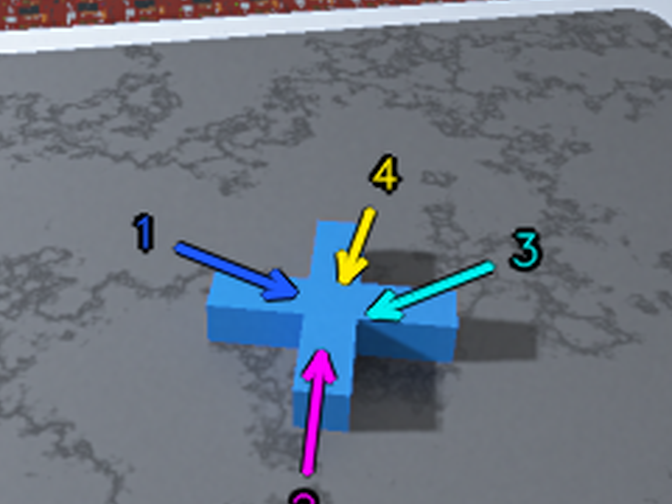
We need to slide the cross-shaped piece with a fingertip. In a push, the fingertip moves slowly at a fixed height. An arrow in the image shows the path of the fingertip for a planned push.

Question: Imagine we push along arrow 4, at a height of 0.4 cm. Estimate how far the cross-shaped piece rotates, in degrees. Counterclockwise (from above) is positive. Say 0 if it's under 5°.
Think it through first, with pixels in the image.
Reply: The push goes from (369, 212) to (344, 279).
In the image, it goes mostly down.
The center of mass is at (331, 316). Projected to the push's height, it's at (331, 325).
The push's line passes through the center of mass.
Pushing down, through the center of mass, slides it with almost no turn.
Answer: 0
